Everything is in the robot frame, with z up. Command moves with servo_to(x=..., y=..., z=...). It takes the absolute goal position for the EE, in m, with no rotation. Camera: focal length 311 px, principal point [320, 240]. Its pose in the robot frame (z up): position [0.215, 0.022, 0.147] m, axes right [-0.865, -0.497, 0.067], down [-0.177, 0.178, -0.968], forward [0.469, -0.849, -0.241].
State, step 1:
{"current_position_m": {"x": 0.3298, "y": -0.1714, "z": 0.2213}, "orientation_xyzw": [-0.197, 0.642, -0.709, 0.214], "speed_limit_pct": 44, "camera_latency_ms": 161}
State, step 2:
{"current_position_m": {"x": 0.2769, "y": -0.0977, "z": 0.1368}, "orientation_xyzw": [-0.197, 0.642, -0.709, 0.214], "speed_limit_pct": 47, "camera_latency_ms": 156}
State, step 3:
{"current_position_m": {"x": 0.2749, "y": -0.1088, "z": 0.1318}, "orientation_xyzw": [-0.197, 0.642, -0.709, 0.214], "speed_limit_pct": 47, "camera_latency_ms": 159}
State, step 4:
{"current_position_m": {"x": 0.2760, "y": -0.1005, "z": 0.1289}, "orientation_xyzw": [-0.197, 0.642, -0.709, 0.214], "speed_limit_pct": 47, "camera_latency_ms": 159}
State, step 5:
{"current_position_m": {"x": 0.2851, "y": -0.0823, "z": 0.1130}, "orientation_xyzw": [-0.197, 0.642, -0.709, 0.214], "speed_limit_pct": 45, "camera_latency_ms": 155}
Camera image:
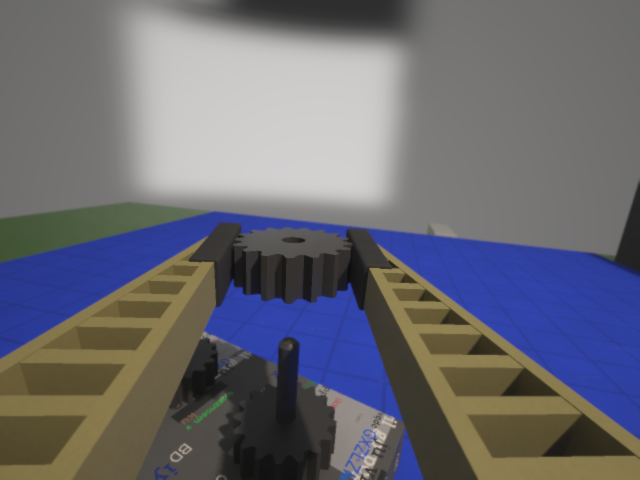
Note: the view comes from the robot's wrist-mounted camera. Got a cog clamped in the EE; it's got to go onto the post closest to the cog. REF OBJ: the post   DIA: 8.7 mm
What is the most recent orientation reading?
[-0.197, 0.642, -0.709, 0.214]

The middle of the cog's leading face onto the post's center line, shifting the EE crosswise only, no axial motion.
servo_to(x=0.2851, y=-0.0822, z=0.1130)

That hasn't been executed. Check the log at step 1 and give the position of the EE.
{"x": 0.3298, "y": -0.1714, "z": 0.2213}

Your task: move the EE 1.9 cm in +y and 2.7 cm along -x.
servo_to(x=0.2581, y=-0.0633, z=0.1130)
